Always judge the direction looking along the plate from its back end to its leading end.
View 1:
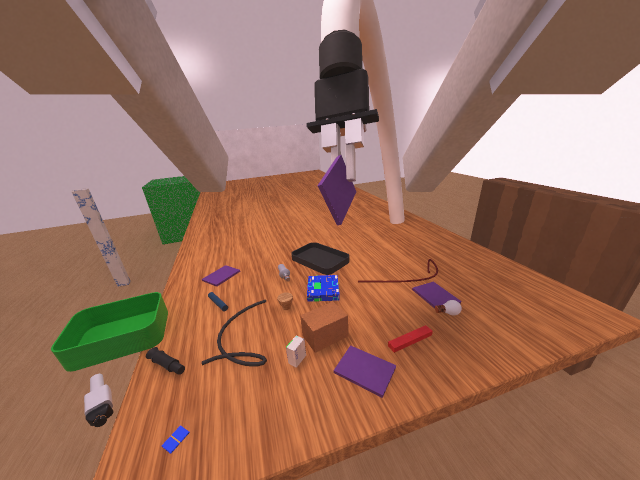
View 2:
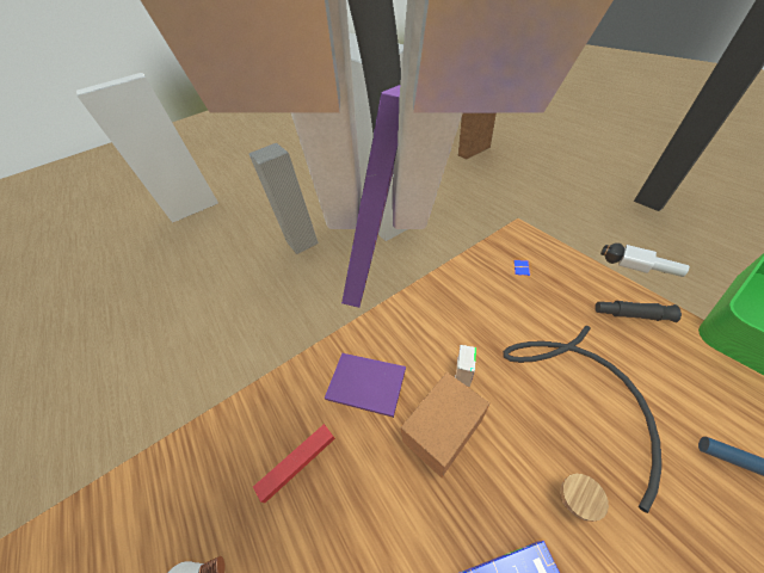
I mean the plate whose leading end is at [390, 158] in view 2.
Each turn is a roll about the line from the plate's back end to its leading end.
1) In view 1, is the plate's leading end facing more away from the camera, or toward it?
Toward
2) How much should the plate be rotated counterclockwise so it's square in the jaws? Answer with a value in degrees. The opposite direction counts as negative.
12.3
